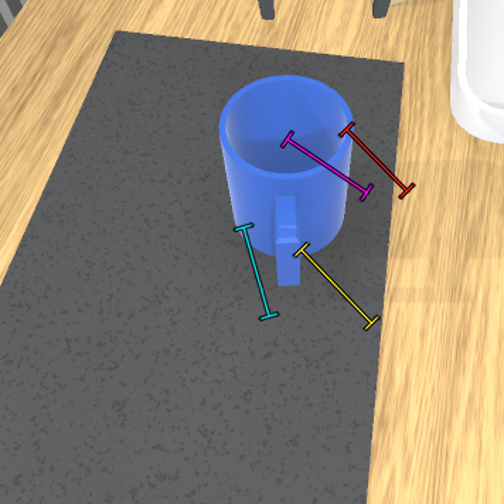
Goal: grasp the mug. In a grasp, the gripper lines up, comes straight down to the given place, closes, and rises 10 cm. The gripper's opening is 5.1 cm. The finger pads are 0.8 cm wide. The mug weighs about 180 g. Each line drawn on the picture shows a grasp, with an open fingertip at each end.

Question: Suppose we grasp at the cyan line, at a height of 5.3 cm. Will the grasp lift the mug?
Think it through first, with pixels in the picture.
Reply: Open fingertips: [243, 227] and [269, 316]
Way in: clear.
Between the pads: nothing. They close 0.8 cm to the side of it.
Answer: No
